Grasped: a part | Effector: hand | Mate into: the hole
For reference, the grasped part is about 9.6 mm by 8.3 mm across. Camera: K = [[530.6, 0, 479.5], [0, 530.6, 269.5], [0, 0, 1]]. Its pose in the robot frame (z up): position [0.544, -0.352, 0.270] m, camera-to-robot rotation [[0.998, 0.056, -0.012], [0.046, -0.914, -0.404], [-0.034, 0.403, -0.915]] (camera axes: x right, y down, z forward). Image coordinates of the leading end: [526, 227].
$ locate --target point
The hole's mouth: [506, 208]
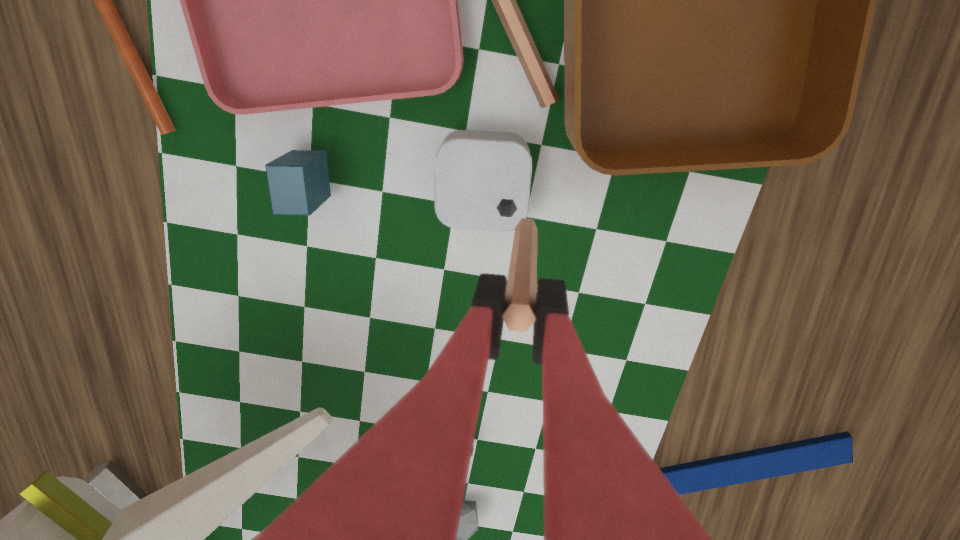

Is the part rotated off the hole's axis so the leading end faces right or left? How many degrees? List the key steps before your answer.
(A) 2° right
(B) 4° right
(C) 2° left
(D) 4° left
Leading end at [526, 227]
50 mm back along its center line: [523, 268]
If it were straight, that would be at [533, 275]
The difference has a component of 9.5 px left
At about 2.9 px/mm, that's 9.5 / 2.9 = 3.3 mm
Its tail end leans asin(3.3 / 50) = 4° that way, so its leading end points right
Answer: B

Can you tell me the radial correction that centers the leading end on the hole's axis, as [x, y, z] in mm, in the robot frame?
[-8.2, -0.1, 0.0]

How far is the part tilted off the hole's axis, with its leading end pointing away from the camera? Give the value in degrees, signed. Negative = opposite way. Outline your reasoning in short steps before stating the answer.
Leading end at [526, 227]
50 mm back along its center line: [523, 268]
If it were straight, that would be at [533, 275]
The difference has a component of 7.6 px closer to the camera
At about 2.64 px/mm, that's 7.6 / 2.64 = 2.9 mm
Its tail end leans asin(2.9 / 50) = 3° that way, so its leading end points farther from the camera
Answer: 3

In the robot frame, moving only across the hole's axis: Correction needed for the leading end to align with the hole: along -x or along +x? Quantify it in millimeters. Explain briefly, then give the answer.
Move right ≈ -8.1 mm, along [0.99, 0.16, 0.00]
Move farther from the camera ≈ -1.2 mm, along [0.16, -0.99, 0.00]
x: -8.1 × 0.99 + -1.2 × 0.16 = -8.2 mm
Answer: -x, 8.2 mm

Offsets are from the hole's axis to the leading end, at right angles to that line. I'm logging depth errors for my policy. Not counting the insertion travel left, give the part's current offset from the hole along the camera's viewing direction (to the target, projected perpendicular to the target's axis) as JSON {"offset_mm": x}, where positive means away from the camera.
{"offset_mm": 1.2}

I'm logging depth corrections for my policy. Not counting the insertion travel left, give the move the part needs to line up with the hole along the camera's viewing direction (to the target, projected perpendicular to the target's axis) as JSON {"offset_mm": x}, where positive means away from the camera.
{"offset_mm": -1.2}

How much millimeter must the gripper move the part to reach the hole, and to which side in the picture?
8.1 mm to the left

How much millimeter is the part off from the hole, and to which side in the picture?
8.1 mm to the right
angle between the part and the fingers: 0°
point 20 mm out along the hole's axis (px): [507, 221]
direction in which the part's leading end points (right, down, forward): [0.11, -0.35, 0.93]
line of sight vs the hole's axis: 17°
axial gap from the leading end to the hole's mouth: 27.5 mm
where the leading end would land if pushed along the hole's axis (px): [523, 208]
